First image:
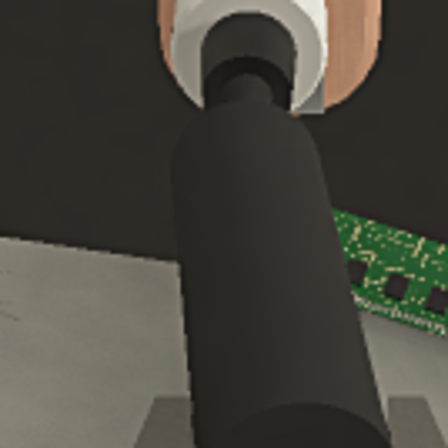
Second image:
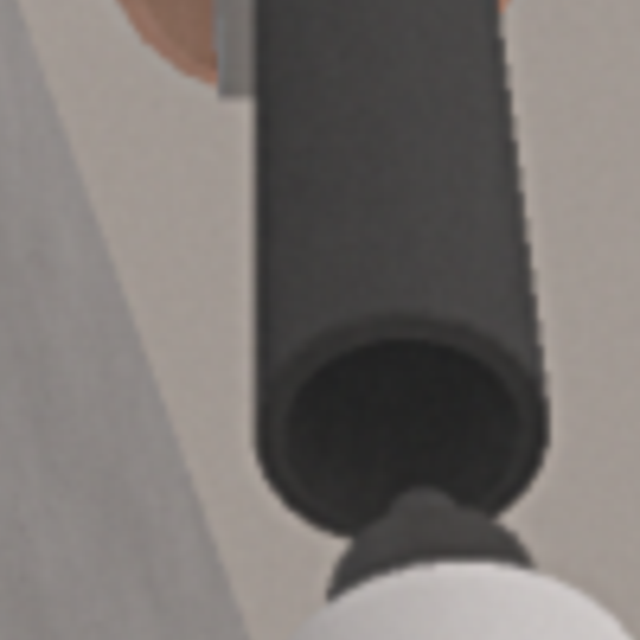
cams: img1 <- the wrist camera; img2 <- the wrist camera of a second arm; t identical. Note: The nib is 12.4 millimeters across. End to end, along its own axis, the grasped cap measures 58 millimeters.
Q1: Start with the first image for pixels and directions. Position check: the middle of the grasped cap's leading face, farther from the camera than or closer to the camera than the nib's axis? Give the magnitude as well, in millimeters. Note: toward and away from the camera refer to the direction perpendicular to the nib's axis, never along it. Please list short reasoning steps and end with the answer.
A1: The first image: leading end at (244, 166), nib at (245, 126)
The second image: leading end at (402, 435), nib at (422, 516)
Let g be the gap along the axis, d the offset away from the first image's camera, and s the offset to the right in the first image
s ≈ 0.0 mm
In the first image it looks 4.5 mm out along the axis: 0.48 g + 0.88 d = 4.5
In the second image it looks -0.5 mm across the axis (right is positive): -1.0 d + 0.06 s = -0.5
Solving: g = 8.5 mm, d = 0.5 mm
Answer: farther, 0.5 mm

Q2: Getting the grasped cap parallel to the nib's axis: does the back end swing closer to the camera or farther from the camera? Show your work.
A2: If it were straight, the grasped cap would be seen about 30° from end-on
It's seen about 28° from end-on
Its back end leans 30 - 28 = 2° closer to the camera, so its leading end points farther from the camera
Answer: farther

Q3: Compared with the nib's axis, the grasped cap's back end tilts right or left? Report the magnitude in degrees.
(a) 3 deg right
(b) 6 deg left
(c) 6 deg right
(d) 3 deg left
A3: c
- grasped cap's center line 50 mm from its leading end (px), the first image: (289, 430)
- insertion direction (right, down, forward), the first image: [0.03, -0.53, 0.85]
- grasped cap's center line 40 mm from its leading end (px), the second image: (380, 71)
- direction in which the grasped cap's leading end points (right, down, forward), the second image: [0.06, 0.58, -0.81]
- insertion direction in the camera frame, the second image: [0.09, 0.49, -0.86]
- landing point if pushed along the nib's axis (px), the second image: (413, 517)
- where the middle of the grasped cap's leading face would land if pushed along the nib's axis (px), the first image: (245, 130)

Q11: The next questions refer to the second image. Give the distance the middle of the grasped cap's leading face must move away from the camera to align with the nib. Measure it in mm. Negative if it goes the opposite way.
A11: 0.1

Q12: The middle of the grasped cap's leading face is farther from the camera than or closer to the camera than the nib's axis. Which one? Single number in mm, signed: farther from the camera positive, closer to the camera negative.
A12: -0.1

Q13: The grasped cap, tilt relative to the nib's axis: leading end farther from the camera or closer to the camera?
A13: farther

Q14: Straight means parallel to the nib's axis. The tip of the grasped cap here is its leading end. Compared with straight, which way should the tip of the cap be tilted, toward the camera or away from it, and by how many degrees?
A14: Toward the camera, 6°
